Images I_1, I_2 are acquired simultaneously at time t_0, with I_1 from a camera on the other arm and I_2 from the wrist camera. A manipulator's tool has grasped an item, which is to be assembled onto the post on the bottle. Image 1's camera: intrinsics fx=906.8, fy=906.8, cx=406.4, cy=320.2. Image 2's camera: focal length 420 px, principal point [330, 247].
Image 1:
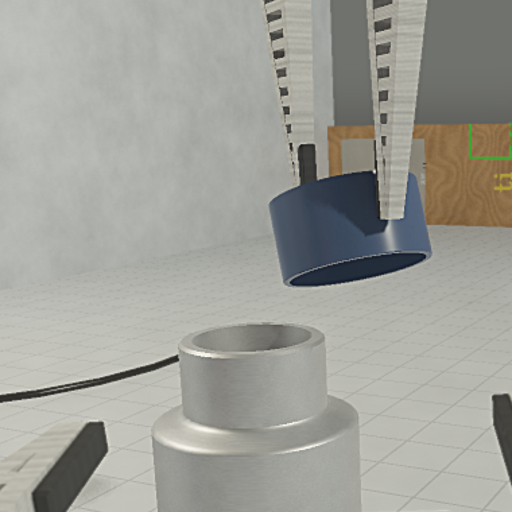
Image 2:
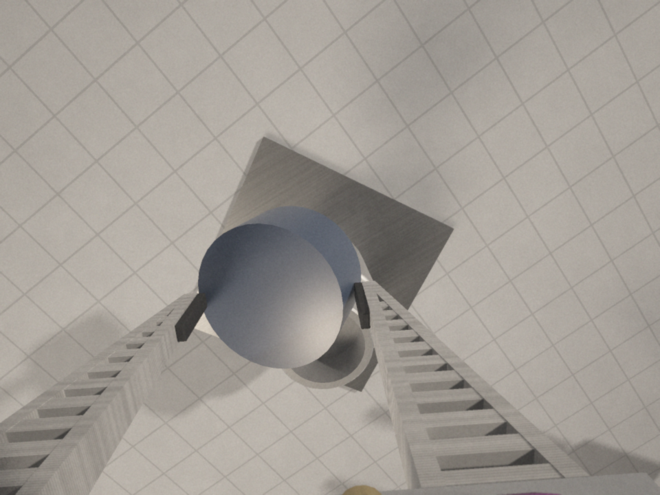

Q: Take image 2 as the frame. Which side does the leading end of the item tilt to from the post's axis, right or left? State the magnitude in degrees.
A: right, 20°
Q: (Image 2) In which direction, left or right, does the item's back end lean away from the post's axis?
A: left
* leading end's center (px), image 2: [296, 271]
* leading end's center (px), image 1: [358, 270]
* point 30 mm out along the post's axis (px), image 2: [329, 393]
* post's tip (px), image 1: [252, 337]
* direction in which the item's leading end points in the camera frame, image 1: [0.20, 0.98, -0.09]
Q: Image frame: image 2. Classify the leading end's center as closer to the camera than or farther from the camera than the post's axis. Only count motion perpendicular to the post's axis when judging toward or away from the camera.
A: closer
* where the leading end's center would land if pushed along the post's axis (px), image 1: [359, 315]
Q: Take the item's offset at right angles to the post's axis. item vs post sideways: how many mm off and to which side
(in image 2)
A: 8.9 mm, left
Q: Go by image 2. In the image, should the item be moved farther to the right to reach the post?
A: Yes
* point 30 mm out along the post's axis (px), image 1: [246, 227]
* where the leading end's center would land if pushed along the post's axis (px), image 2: [296, 258]
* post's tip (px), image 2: [324, 347]
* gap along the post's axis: 13.8 mm
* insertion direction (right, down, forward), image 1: [0.02, 0.98, 0.21]
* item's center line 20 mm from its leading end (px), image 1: [345, 205]
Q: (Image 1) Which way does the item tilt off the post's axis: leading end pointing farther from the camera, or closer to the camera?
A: closer
